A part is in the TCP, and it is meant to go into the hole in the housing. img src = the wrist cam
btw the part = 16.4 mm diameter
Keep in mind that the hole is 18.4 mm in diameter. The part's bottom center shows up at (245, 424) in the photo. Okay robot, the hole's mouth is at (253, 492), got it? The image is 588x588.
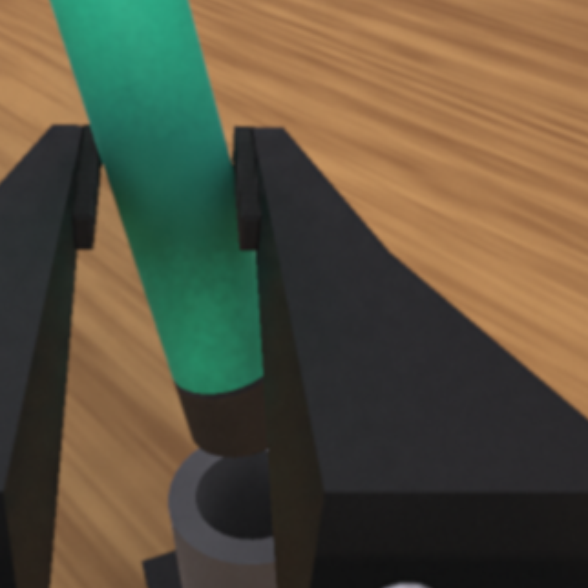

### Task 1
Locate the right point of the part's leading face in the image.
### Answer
(291, 413)

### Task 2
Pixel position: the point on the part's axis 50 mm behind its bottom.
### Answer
(156, 124)

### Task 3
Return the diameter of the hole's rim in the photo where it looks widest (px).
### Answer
116 px

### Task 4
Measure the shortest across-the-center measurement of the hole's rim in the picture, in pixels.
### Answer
89 px

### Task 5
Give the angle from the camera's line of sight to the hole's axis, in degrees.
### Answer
42°

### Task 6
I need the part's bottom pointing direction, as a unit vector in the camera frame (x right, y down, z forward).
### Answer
[0.25, 0.88, 0.41]

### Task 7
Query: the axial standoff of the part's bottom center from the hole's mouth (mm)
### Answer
15.6 mm

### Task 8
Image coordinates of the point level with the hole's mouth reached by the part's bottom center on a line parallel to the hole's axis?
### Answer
(253, 496)

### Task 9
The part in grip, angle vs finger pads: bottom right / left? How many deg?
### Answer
right, 16°

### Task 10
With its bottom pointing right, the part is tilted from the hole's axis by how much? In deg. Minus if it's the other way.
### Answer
8

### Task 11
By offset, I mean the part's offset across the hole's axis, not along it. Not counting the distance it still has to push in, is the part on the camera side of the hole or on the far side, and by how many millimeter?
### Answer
On the camera side, 0.8 mm.

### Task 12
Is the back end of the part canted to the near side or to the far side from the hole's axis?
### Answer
far side

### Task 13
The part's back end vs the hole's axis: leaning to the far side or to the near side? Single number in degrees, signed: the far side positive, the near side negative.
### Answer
6

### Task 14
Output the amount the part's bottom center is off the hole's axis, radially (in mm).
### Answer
0.8 mm
